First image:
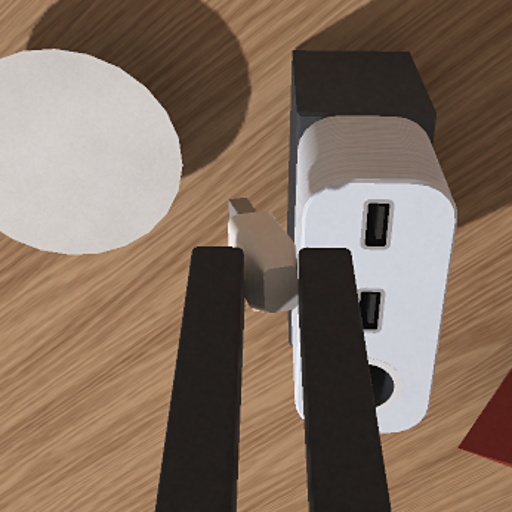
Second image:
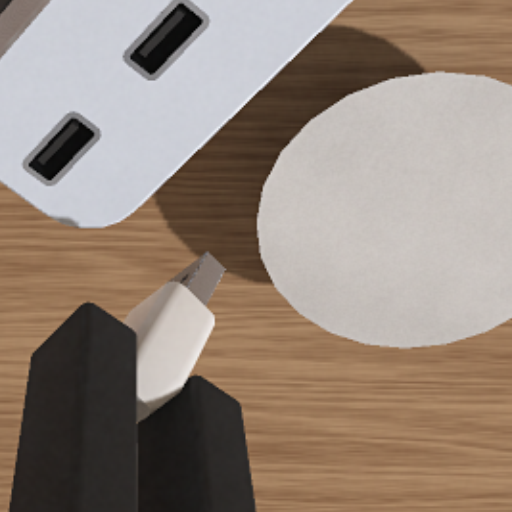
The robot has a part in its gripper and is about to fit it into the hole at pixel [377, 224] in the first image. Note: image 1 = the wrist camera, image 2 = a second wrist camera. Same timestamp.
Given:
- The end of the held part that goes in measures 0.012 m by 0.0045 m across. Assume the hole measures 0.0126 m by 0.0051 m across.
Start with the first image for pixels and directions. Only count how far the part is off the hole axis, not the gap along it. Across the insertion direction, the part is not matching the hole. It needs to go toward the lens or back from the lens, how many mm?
Back from the lens, 6 mm.
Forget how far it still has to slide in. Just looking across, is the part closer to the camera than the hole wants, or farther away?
closer
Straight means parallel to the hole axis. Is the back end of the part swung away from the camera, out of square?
No
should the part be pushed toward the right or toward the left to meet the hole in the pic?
toward the right
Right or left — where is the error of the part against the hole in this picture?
Left
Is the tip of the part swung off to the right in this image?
No.
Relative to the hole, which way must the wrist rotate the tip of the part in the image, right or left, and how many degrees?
Right, 17 degrees
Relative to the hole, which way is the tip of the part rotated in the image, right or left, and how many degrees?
Left, 17 degrees
